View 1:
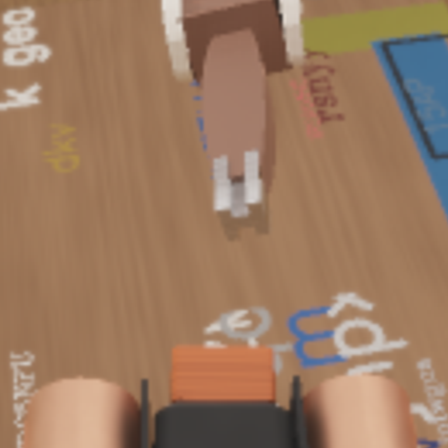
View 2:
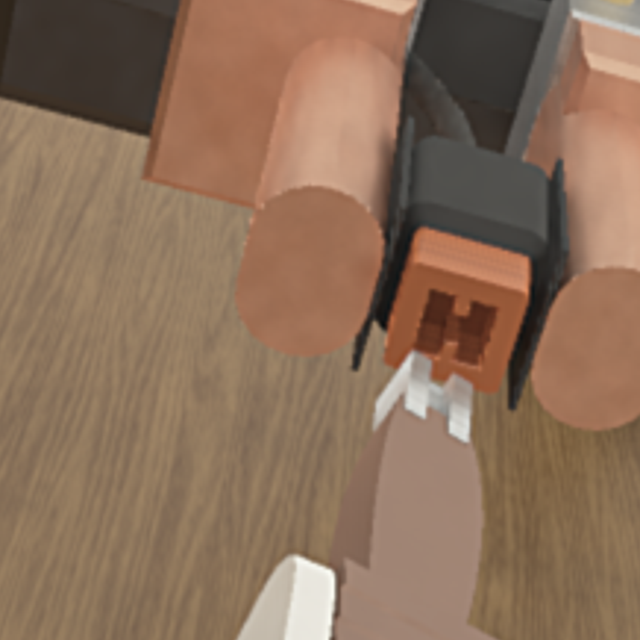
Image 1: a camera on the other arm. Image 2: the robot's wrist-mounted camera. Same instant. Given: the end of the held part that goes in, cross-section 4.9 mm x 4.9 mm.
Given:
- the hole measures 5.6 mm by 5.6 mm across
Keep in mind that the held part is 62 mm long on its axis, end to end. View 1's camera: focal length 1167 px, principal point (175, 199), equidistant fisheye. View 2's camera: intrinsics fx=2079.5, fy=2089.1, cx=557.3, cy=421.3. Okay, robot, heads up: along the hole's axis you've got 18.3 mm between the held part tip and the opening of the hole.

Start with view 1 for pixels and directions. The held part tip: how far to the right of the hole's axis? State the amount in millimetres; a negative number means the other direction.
2.6

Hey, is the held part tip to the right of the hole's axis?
Yes

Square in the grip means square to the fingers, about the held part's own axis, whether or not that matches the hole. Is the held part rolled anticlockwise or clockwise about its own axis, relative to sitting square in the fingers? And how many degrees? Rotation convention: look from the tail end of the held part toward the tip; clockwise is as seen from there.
Clockwise, 7°

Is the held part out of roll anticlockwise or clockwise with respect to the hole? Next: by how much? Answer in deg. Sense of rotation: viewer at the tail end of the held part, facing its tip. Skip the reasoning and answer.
Clockwise, 17°

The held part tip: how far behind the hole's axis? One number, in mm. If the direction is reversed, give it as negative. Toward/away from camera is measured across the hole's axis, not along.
-3.9

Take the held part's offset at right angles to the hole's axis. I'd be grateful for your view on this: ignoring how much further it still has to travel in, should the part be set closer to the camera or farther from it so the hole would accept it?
farther

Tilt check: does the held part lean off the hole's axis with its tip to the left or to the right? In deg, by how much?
0°

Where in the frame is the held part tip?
(243, 221)

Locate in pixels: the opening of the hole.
(221, 379)

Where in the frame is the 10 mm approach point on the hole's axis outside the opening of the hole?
(220, 305)

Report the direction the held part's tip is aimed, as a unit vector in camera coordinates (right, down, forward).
[-0.01, 0.66, -0.75]

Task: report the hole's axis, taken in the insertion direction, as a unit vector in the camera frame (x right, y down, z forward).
[-0.02, 0.66, -0.75]

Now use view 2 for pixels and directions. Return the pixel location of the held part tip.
(424, 391)

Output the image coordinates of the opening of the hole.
(455, 329)

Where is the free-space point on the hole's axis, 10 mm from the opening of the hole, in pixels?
(448, 390)

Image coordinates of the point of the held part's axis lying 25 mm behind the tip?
(400, 593)

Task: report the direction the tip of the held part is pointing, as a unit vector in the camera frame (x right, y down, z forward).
[0.00, -0.49, 0.87]

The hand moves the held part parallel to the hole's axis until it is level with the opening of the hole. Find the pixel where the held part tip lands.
(439, 277)

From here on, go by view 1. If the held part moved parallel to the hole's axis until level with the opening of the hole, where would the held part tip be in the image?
(248, 352)

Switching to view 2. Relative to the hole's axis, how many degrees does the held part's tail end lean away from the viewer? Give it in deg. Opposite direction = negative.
0
